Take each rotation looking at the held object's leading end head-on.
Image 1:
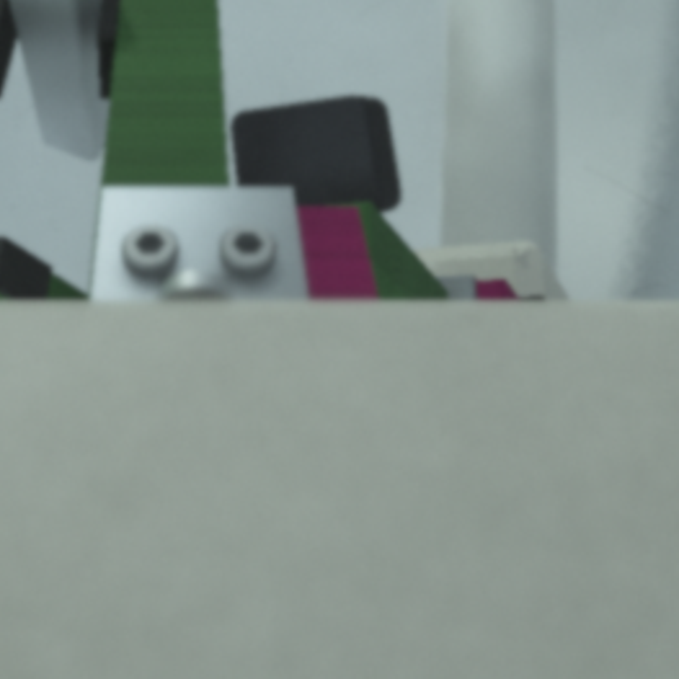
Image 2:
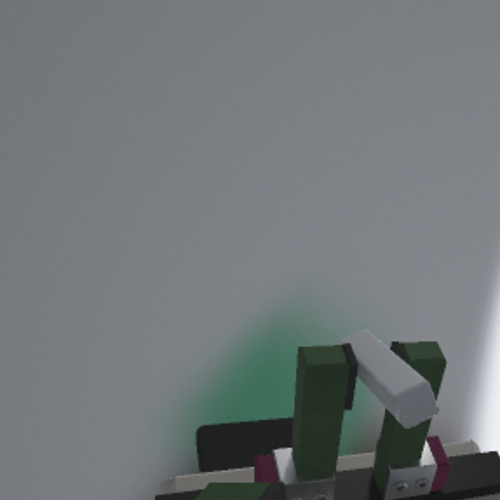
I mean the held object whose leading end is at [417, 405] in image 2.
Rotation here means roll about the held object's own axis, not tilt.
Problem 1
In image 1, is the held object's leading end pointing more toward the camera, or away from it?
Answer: away
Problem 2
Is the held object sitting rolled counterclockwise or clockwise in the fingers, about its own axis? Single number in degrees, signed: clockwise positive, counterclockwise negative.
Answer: -21.1
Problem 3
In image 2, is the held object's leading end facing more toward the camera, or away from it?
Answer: toward
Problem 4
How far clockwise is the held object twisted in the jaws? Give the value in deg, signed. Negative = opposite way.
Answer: -21.1
